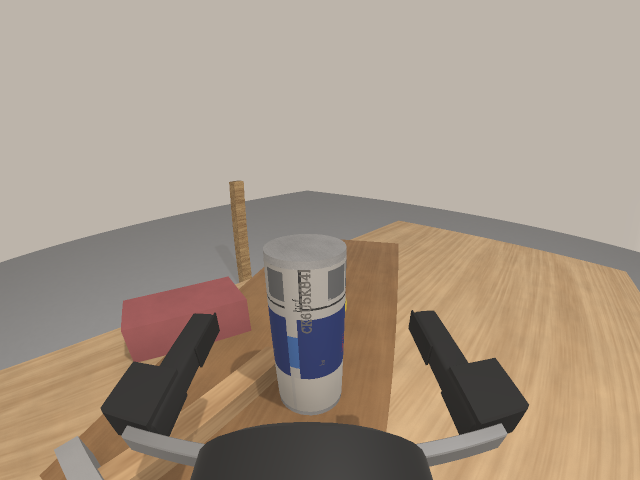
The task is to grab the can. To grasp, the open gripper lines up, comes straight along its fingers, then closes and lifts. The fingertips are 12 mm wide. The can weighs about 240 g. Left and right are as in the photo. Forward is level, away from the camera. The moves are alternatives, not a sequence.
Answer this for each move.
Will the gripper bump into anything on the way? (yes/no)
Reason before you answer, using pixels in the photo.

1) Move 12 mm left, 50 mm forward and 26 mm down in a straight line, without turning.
Path of the gripper's tip: [313, 323] to [298, 314]
Height above the table: 108 mm to 81 mm
Nothing is in the way.
Answer: no

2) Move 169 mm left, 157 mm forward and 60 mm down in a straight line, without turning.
Path of the gripper's tip: [313, 323] to [178, 284]
Height above the table: 108 mm to 48 mm
After 51 mm, a finger hits the can at [339, 317].
Answer: yes

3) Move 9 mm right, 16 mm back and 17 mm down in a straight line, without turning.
Path of the gripper's tip: [313, 323] to [330, 368]
Height above the table: 108 mm to 90 mm
Nothing is in the way.
Answer: no
